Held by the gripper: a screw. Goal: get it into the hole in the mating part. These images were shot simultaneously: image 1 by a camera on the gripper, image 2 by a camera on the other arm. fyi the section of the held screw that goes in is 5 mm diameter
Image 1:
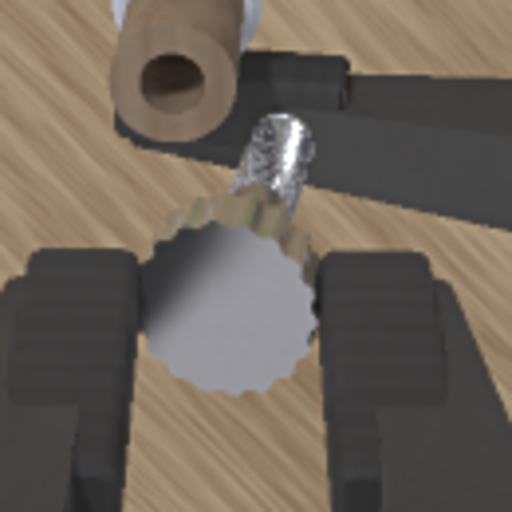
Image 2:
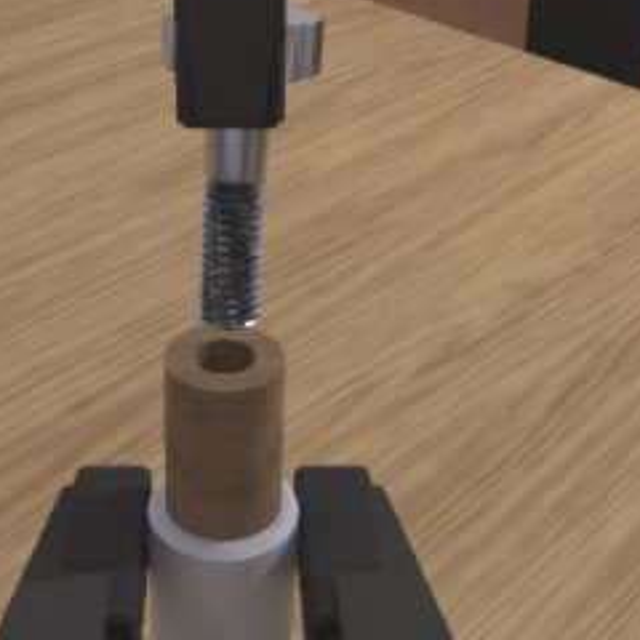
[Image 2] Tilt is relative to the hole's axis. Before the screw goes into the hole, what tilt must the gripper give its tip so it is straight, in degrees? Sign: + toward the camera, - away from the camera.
-7.9°
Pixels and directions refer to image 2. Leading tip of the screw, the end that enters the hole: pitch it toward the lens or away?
Away
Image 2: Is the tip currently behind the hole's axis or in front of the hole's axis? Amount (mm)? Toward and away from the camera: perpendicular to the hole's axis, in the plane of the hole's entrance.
9.3 mm in front
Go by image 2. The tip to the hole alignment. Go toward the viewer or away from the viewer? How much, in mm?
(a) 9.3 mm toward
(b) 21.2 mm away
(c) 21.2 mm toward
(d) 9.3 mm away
d
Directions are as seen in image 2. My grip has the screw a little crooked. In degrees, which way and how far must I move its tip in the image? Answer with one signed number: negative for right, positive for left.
-2.3°
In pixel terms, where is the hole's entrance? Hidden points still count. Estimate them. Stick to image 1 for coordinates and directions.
(172, 83)
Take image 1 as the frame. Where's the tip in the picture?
(282, 142)
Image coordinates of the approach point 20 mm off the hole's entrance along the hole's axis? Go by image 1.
(148, 214)
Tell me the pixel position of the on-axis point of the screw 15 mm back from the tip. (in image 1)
(247, 240)
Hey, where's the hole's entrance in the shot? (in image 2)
(224, 356)
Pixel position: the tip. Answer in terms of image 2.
(227, 318)
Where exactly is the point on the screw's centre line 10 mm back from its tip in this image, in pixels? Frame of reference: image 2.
(234, 192)
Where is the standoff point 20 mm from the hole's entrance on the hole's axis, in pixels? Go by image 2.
(226, 140)
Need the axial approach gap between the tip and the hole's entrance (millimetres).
9.2
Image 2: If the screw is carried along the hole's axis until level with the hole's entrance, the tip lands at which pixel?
(226, 421)
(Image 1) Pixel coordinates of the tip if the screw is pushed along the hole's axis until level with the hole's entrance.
(285, 86)
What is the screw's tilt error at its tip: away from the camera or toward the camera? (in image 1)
The tip is off by 1.7° away from the camera.
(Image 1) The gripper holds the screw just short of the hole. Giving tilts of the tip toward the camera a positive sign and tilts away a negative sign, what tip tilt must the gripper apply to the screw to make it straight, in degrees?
+1.7°
